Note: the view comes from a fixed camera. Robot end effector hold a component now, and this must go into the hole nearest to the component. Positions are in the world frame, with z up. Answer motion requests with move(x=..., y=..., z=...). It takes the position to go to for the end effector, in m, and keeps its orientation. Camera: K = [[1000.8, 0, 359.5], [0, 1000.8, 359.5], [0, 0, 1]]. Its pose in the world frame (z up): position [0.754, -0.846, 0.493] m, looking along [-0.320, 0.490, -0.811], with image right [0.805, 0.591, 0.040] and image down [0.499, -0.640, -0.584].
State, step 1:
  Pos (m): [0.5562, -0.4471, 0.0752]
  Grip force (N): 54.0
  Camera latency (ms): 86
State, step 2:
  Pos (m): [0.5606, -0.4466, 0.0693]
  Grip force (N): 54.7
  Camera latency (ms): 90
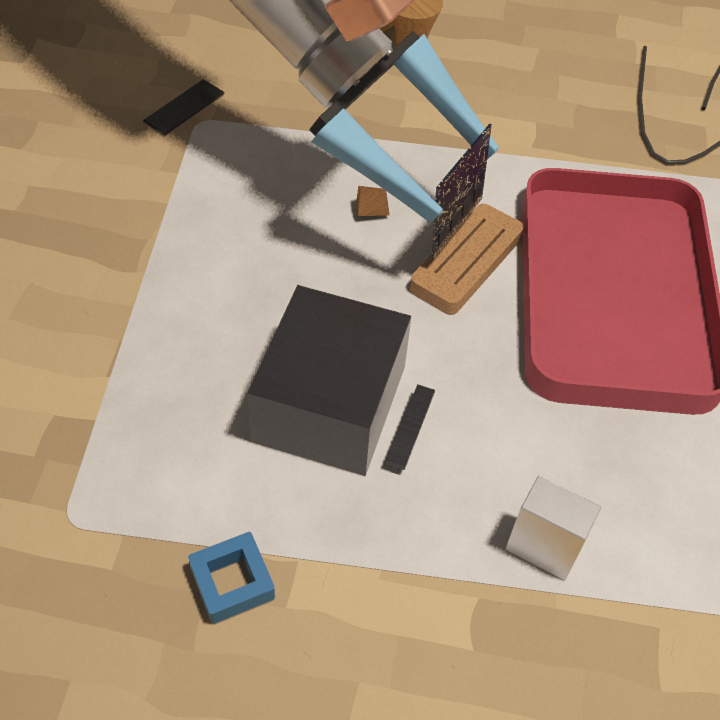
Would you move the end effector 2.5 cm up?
move(x=0.5606, y=-0.4466, z=0.0943)

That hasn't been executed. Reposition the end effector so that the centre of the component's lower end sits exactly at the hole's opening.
move(x=0.5645, y=-0.4456, z=0.0553)

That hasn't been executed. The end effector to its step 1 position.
move(x=0.5562, y=-0.4471, z=0.0752)
